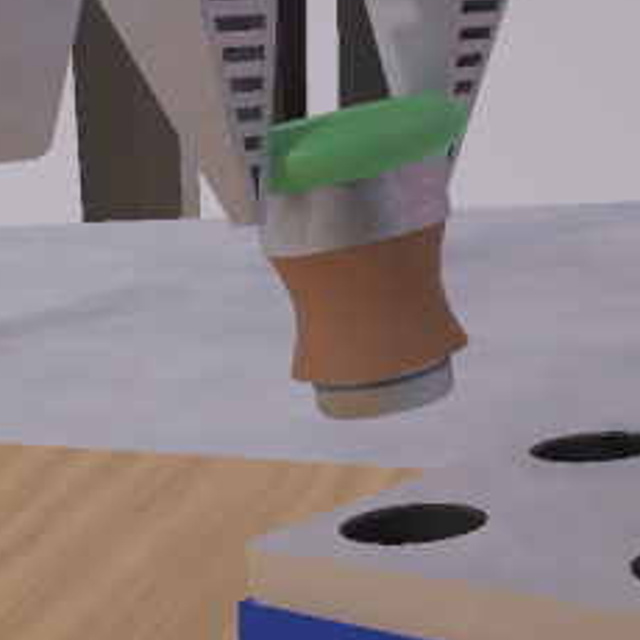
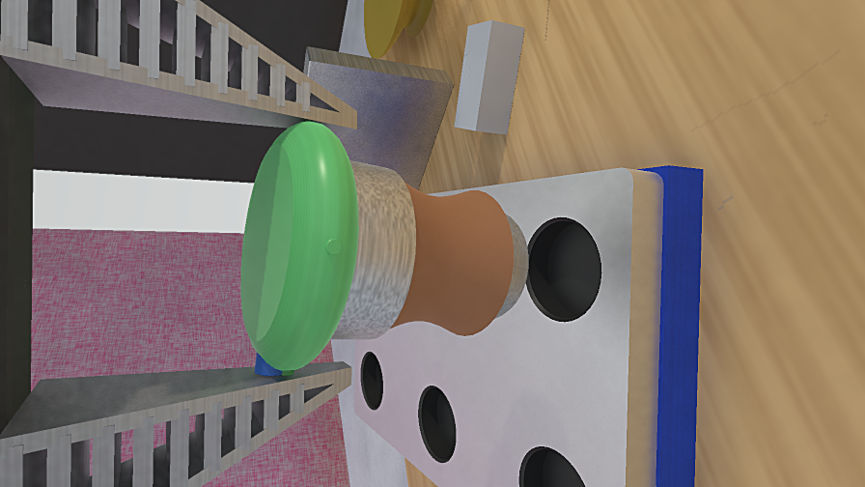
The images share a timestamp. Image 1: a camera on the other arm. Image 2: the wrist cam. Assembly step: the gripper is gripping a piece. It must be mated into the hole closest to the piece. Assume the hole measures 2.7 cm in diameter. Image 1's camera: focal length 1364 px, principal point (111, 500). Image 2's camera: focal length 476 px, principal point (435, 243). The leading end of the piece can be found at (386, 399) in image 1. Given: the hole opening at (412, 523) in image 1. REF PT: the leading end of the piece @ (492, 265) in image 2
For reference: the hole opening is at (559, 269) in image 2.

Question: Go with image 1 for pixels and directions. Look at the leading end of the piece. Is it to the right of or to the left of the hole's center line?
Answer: Left

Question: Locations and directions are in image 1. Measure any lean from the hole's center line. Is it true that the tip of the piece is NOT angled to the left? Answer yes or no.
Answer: yes

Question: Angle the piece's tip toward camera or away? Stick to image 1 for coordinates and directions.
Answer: toward

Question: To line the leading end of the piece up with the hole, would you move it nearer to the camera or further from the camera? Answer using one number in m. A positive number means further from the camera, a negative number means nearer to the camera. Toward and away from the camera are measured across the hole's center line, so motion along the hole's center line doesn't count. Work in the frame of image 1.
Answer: -0.0002
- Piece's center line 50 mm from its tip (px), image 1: (338, 140)
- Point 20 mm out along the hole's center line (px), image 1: (403, 424)
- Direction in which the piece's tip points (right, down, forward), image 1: [0.23, 0.94, 0.26]
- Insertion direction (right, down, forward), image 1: [0.14, 0.96, 0.23]
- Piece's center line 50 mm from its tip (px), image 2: (289, 244)
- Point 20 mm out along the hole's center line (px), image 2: (502, 270)
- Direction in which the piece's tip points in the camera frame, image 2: [0.84, 0.10, 0.54]
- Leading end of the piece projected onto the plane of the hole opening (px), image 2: (565, 264)
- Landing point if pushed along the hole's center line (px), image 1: (398, 523)
